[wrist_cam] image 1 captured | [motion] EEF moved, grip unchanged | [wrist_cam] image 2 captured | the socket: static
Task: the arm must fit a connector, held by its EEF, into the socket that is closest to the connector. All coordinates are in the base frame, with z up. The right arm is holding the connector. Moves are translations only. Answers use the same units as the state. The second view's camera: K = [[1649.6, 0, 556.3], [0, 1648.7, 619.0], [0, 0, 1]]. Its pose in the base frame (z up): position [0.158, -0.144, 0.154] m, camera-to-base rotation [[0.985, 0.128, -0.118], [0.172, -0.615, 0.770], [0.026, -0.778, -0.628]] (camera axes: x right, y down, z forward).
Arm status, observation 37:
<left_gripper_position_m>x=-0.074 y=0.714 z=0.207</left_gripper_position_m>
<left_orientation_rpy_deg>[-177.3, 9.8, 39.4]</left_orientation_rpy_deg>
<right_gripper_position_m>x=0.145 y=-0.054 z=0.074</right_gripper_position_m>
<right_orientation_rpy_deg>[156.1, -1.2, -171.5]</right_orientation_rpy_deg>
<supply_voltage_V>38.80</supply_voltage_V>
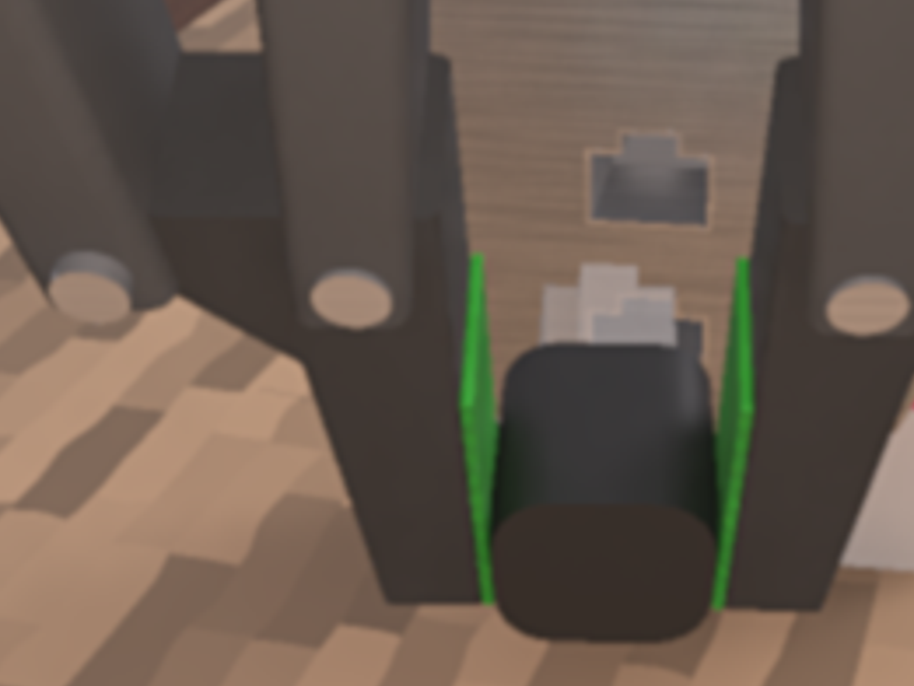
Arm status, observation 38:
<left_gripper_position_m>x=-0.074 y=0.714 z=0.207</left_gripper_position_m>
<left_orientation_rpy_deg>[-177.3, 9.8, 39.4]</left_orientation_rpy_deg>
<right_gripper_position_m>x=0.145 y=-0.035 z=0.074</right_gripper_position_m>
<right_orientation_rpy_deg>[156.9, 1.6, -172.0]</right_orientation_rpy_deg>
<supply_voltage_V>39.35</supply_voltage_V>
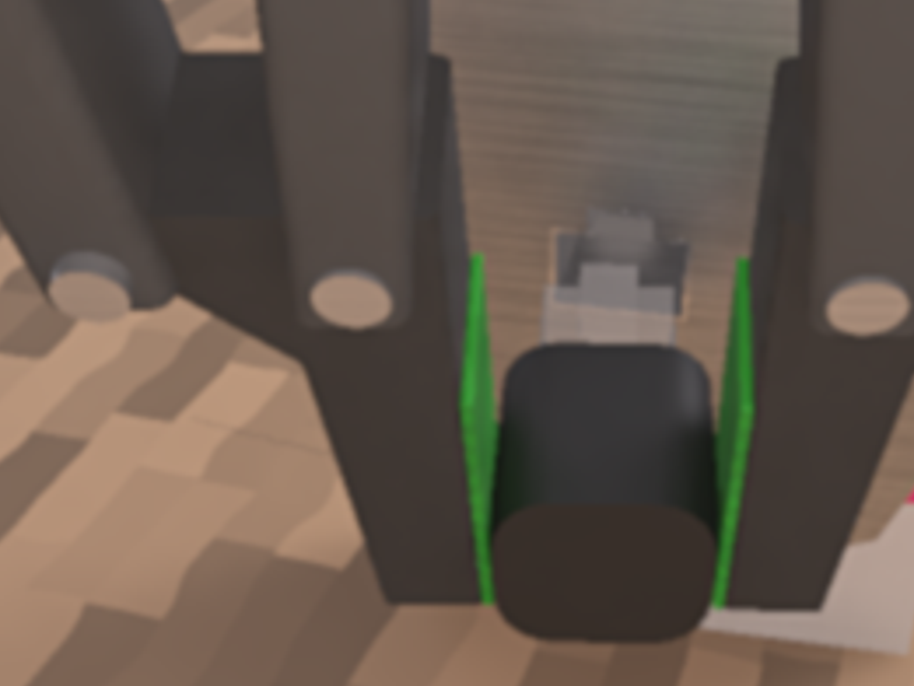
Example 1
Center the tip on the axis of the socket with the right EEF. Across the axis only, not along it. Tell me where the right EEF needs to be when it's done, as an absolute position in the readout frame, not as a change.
x=0.145 y=-0.035 z=0.075
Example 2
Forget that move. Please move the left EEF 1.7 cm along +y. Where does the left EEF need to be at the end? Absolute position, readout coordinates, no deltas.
x=-0.074 y=0.731 z=0.207
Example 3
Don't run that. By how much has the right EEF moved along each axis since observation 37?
x=0.000 y=0.019 z=0.000
